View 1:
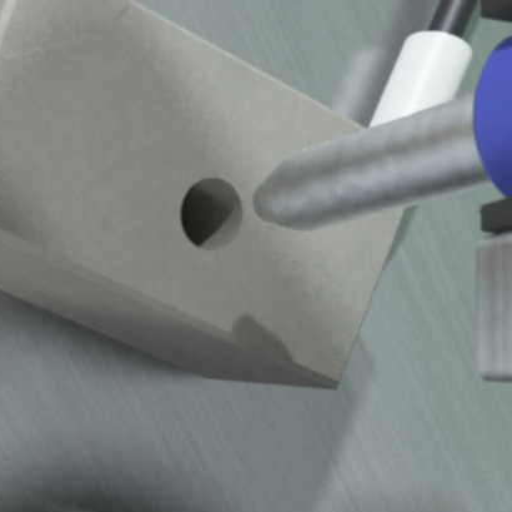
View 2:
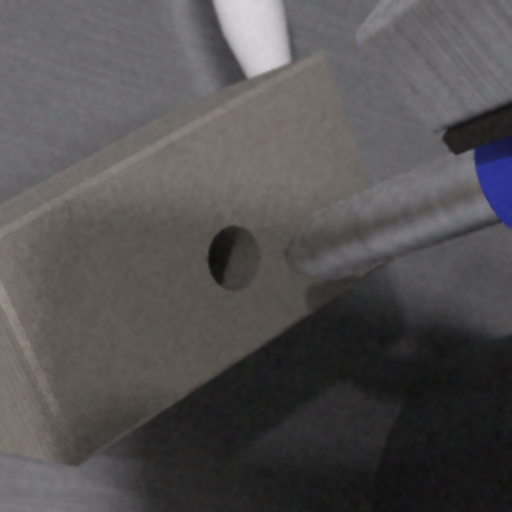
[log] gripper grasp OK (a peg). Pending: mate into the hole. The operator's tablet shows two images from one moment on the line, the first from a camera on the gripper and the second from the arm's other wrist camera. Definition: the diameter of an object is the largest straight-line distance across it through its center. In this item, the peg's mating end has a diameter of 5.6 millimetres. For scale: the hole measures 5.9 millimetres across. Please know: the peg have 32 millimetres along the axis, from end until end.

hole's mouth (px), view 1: (211, 214)
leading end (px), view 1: (266, 202)
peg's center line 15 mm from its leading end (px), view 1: (449, 148)
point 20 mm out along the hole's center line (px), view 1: (390, 183)
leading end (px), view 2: (297, 257)
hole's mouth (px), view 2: (234, 258)
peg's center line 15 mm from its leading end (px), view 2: (457, 194)
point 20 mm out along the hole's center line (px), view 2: (420, 232)
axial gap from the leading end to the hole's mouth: 8 mm
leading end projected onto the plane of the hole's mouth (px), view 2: (229, 265)
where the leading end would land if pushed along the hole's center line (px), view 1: (202, 214)

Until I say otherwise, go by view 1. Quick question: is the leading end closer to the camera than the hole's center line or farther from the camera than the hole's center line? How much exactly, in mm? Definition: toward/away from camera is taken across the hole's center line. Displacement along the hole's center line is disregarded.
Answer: closer, 1 mm

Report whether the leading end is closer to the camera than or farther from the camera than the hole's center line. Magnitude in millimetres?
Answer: closer, 1 mm

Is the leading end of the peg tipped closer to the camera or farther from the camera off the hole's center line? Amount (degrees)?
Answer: closer, 10 deg

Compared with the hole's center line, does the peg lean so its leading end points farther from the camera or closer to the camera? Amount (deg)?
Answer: closer, 10 deg

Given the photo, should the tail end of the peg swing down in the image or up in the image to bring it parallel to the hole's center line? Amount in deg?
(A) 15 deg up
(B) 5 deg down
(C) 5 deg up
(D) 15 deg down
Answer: B

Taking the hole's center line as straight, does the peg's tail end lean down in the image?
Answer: no
